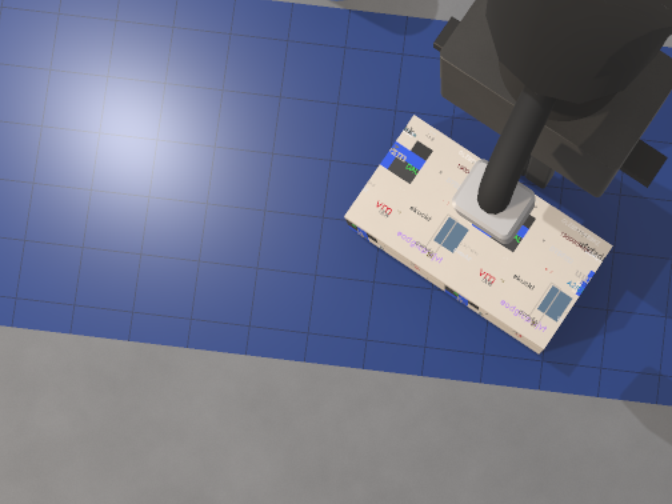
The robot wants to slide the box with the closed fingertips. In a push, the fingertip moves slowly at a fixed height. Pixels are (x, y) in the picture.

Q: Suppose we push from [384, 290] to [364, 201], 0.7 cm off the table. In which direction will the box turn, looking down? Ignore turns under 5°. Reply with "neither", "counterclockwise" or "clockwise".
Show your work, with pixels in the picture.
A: In the picture, it goes mostly up.
The center of mass is at [477, 236].
The push's line passes left of the center of mass.
Pushing up, left of the center of mass, turns it clockwise.
Answer: clockwise
